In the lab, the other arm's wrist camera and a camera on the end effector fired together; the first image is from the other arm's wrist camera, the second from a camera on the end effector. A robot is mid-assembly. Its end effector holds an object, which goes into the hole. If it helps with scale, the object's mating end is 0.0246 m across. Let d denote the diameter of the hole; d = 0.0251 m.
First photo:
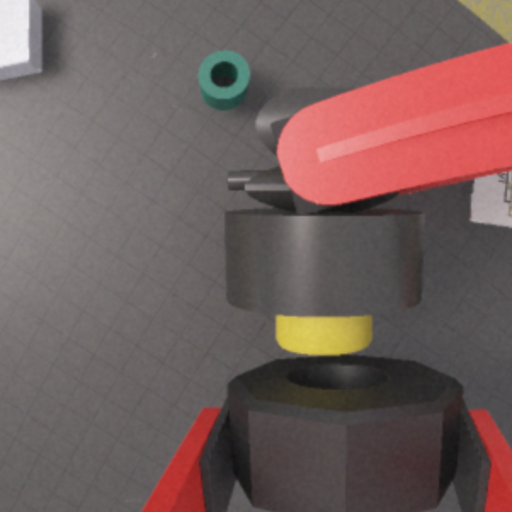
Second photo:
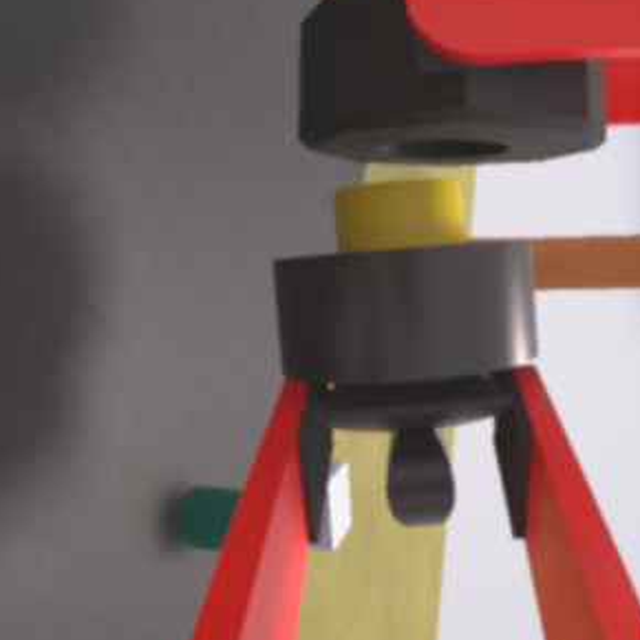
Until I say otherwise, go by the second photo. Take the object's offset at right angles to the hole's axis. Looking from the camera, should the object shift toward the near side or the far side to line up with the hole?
Near side

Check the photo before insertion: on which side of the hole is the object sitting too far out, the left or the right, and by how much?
The left, 8.8 mm

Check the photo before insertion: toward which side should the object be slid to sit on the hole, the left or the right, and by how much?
The right, 8.8 mm

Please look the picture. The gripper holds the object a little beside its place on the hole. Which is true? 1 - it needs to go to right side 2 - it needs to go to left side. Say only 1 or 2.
1

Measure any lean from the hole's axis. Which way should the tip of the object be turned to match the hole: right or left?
Right

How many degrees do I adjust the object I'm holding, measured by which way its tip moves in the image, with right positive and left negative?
4°
